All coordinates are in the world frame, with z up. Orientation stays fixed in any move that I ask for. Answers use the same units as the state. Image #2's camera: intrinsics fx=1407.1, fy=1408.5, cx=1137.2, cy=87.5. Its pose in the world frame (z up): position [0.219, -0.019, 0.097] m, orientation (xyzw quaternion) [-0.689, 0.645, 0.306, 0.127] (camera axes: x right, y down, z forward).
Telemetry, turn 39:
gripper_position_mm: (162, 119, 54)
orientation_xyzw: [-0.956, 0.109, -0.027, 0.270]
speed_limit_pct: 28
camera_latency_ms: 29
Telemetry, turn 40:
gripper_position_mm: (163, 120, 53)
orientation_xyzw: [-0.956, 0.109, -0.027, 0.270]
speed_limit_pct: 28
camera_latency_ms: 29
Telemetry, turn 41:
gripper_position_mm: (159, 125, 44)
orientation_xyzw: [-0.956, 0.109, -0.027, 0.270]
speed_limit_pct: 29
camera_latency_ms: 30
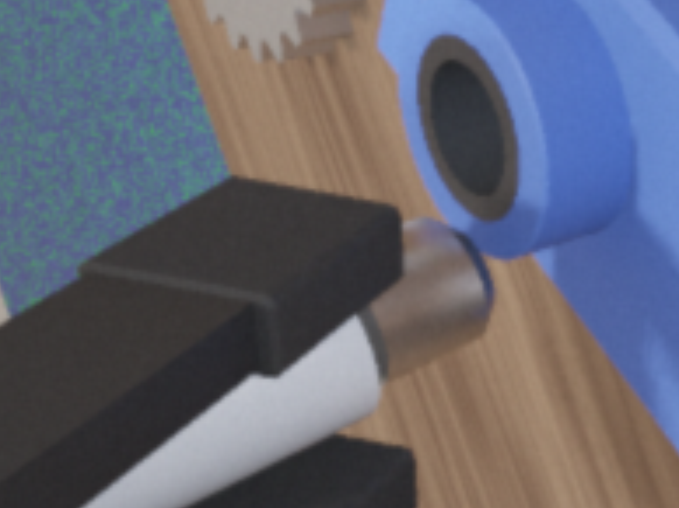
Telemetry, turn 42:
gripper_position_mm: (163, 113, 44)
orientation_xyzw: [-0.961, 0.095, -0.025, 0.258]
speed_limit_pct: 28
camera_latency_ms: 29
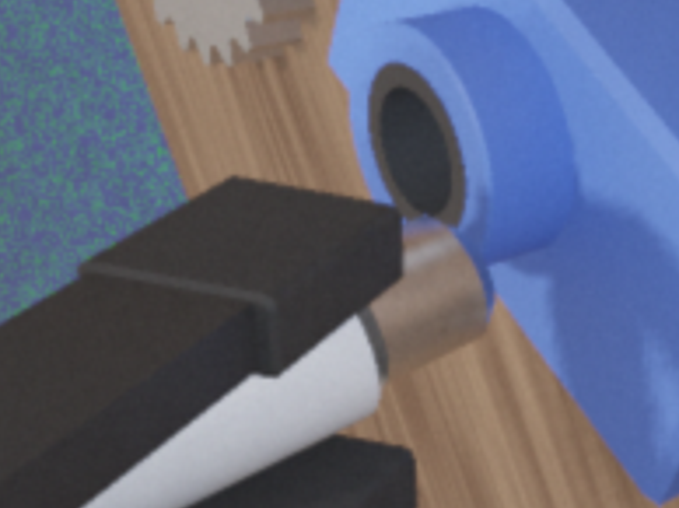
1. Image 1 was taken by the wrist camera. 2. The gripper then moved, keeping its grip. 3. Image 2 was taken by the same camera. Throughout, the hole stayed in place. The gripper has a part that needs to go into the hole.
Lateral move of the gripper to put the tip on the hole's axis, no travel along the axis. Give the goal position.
(173, 125, 44)

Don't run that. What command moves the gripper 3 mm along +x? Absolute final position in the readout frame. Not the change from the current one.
(166, 113, 44)

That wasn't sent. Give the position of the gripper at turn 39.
(162, 119, 54)
